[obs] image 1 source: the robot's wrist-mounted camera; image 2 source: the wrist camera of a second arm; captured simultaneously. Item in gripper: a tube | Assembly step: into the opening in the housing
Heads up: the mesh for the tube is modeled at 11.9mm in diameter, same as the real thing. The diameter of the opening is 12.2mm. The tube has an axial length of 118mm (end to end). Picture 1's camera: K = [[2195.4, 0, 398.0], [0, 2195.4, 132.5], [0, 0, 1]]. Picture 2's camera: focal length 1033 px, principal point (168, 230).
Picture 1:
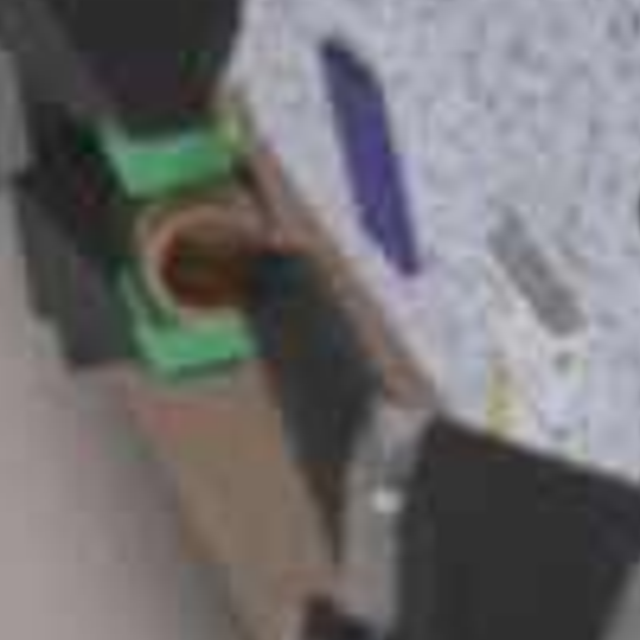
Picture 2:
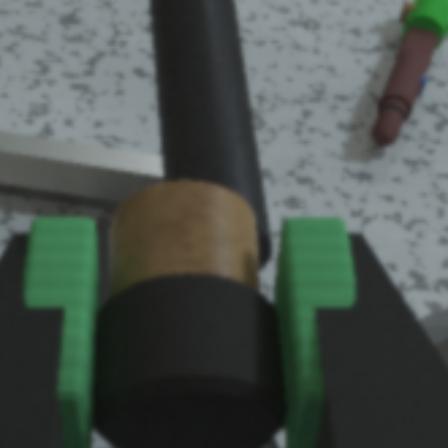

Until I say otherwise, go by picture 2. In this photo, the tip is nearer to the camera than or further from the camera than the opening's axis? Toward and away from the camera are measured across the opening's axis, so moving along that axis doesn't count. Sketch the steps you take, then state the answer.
Picture 2: tip at (221, 254), opening at (182, 223)
Picture 1: tip at (283, 292), opening at (210, 265)
Let g be the gap along the axis, d the offset away from picture 2's camera, and s the offset to the right in picture 2
s ≈ 4.1 mm
In picture 2 it looks -3.7 mm out along the axis: 0.81 g - 0.59 d + 0.01 s = -3.7
In picture 1 it looks 7.4 mm across the axis (right is positive): 0.98 d - 0.19 s = 7.4
Solving: g = 1.5 mm, d = 8.3 mm
Final answer: further

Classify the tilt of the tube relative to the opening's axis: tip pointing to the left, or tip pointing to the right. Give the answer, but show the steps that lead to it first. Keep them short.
Tip at (221, 254)
30 mm back along its center line: (199, 69)
If it were straight, that would be at (209, 66)
The difference has a component of 9.8 px to the left
At about 7.63 px/mm, that's 9.8 / 7.63 = 1.3 mm
Its tail end leans asin(1.3 / 30) = 2° that way, so its tip points to the right
Final answer: right
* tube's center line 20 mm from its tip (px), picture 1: (311, 354)
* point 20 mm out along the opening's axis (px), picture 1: (231, 332)
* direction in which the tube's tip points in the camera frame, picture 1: [-0.20, -0.28, 0.94]
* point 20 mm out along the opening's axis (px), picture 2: (177, 87)
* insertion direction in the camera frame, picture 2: [0.02, 0.81, -0.59]
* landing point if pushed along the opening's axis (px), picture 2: (221, 264)
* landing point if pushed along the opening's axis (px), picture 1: (281, 287)
